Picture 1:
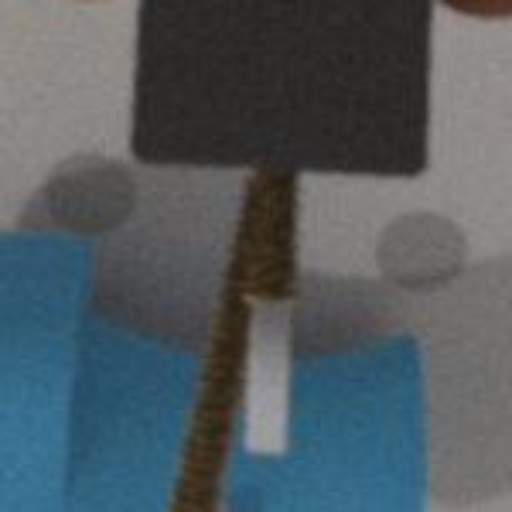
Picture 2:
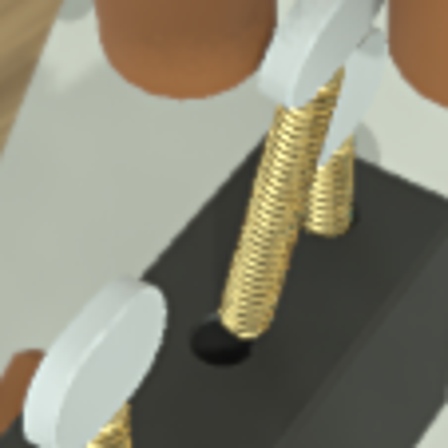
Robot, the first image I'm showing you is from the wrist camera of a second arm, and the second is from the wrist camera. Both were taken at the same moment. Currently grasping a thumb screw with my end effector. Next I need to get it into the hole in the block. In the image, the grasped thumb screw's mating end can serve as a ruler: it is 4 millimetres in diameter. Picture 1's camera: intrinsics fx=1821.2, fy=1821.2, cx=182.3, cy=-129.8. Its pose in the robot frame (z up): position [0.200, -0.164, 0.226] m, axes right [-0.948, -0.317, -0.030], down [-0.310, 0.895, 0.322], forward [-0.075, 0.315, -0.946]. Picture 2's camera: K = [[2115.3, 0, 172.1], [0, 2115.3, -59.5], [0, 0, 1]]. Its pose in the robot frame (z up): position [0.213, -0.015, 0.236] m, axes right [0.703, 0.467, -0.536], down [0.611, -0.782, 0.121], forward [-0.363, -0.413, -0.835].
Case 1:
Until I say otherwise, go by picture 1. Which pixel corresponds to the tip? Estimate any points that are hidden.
(267, 179)

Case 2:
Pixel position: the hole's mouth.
(277, 165)

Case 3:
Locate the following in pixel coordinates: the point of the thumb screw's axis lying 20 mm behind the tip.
(207, 443)

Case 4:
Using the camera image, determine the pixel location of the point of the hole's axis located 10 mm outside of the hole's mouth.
(271, 301)

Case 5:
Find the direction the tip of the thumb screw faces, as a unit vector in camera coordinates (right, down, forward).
[0.23, -0.97, 0.11]

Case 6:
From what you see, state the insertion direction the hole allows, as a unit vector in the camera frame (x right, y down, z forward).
[0.05, -0.99, 0.14]

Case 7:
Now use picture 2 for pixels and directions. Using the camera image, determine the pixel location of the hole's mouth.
(222, 339)

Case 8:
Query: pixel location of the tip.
(245, 316)

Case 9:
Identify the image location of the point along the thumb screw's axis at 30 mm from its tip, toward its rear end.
(320, 55)

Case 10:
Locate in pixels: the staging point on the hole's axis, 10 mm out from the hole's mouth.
(222, 251)

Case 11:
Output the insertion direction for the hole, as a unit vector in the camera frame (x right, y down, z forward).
[0.02, 0.76, 0.64]

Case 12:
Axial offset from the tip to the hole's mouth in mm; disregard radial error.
1.1 mm

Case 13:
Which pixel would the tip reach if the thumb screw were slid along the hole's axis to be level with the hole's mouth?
(244, 326)

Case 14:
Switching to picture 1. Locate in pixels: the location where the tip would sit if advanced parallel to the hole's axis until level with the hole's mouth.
(268, 164)

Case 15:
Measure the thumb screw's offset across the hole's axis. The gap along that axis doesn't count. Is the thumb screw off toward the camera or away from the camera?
away from the camera

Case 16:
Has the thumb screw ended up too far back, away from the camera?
Yes

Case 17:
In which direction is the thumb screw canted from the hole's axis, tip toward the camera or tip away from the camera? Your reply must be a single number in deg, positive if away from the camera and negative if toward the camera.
-1

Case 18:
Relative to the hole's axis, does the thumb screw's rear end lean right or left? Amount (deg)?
Left, 10°

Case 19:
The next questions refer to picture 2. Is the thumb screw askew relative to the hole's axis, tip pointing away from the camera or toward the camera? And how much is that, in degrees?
Away, 5°

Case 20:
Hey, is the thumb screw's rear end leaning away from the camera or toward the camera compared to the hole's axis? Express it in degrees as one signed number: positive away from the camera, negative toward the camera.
-5
